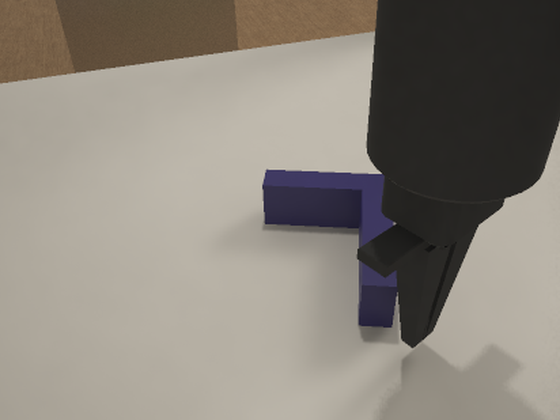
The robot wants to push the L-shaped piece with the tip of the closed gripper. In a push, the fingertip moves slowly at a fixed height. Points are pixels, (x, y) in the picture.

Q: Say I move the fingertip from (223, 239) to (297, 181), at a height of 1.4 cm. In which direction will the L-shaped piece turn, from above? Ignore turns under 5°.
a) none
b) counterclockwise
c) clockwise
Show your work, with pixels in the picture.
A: In the picture, it goes mostly right.
The center of mass is at (350, 225).
The push's line passes above the center of mass.
Pushing right, above the center of mass, turns it clockwise.
Answer: c
